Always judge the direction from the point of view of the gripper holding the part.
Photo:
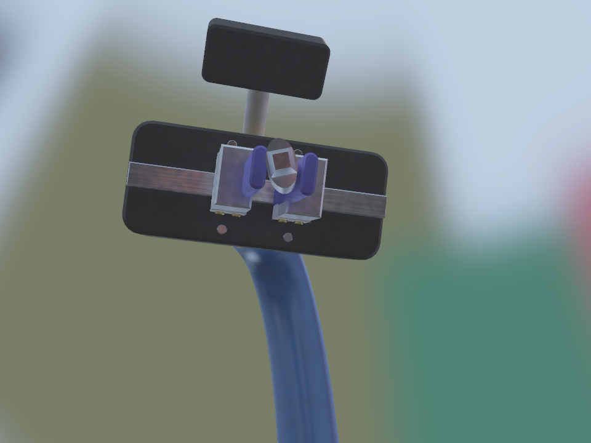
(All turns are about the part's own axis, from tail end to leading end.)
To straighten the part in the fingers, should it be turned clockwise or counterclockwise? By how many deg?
counterclockwise, 17.8°
